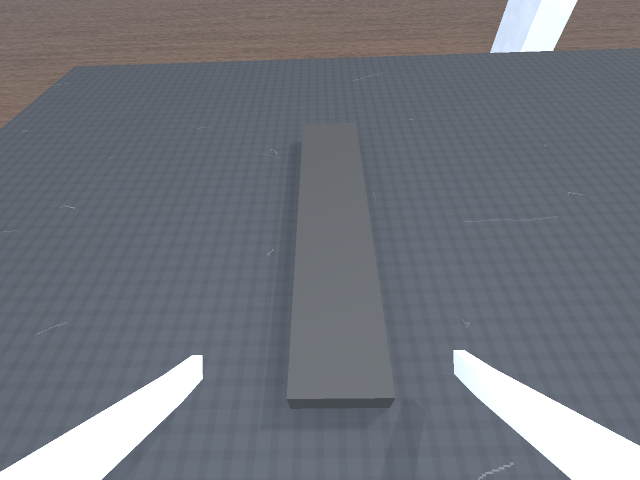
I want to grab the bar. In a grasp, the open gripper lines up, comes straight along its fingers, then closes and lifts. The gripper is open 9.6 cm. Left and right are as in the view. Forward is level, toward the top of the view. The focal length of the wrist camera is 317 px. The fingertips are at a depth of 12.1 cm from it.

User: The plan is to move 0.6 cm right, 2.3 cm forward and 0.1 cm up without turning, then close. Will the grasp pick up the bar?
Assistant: No

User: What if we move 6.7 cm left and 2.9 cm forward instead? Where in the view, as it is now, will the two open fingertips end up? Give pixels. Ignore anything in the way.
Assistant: (68, 301) and (282, 296)

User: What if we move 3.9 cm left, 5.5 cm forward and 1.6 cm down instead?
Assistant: (164, 273) and (343, 269)

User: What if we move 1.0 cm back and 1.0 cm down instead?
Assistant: (204, 401) and (452, 397)
